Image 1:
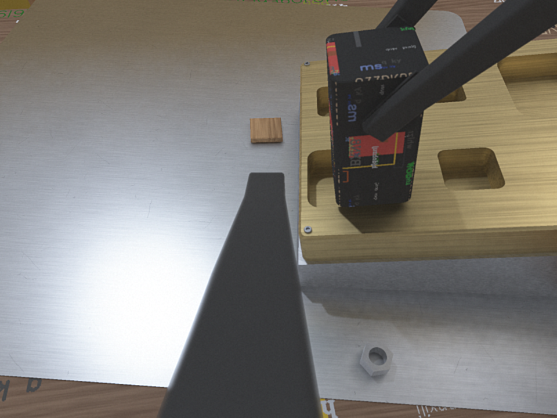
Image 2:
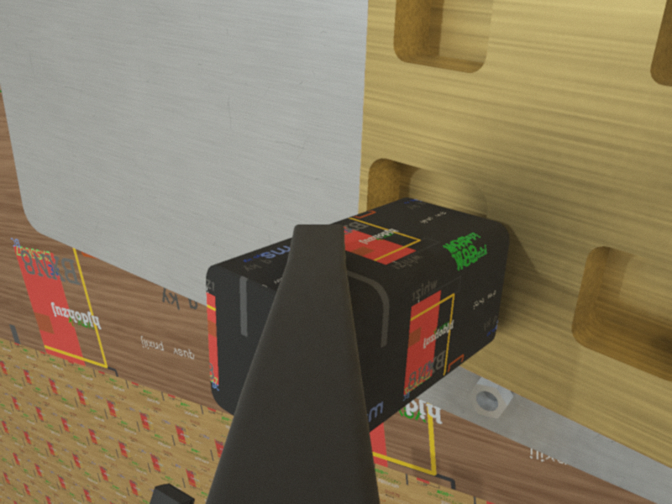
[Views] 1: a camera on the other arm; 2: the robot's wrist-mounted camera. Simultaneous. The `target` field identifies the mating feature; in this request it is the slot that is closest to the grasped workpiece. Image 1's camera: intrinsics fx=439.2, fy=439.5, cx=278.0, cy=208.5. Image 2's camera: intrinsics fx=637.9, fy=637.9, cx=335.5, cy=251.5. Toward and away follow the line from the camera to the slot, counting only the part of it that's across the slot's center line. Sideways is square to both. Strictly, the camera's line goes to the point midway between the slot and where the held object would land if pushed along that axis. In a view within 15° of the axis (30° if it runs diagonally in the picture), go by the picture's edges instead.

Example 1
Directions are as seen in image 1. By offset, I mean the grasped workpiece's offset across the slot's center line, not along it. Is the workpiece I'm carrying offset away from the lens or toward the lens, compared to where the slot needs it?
It's offset toward the lens.
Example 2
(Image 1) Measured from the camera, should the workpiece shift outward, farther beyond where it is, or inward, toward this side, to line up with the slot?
Outward
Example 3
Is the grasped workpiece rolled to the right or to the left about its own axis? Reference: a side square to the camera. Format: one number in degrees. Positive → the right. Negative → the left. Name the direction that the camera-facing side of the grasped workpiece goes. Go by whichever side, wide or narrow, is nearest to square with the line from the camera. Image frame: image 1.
9
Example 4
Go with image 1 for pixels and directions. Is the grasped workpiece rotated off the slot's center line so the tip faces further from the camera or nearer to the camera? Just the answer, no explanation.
Nearer
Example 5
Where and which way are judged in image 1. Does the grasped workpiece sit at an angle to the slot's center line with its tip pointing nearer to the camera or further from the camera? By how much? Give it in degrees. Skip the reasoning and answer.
Nearer, 3 deg
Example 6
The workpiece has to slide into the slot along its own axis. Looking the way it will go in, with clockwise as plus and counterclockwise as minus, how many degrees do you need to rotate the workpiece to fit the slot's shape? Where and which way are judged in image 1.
+2°
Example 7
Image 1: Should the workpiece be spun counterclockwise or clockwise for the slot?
Clockwise
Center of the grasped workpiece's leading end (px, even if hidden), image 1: (369, 178)
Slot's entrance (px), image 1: (345, 175)
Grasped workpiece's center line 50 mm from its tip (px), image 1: (372, 109)
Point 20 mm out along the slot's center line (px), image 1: (345, 152)
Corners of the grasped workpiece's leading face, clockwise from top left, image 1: (332, 158), (398, 152), (411, 201), (337, 207)
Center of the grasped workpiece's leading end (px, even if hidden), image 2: (445, 269)
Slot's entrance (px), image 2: (419, 235)
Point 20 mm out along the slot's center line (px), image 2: (383, 253)
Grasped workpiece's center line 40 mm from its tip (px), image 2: (370, 308)
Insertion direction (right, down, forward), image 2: [0.66, -0.31, 0.68]
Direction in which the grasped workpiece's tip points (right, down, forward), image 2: [0.66, -0.26, 0.70]
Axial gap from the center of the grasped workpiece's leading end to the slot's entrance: 3.5 mm
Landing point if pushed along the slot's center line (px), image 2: (451, 265)
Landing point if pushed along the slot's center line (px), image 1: (369, 182)
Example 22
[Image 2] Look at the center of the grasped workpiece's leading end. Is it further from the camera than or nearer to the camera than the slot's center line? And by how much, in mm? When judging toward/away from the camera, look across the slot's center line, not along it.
Nearer, 5.4 mm
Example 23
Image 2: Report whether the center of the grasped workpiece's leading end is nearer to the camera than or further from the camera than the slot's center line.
Nearer
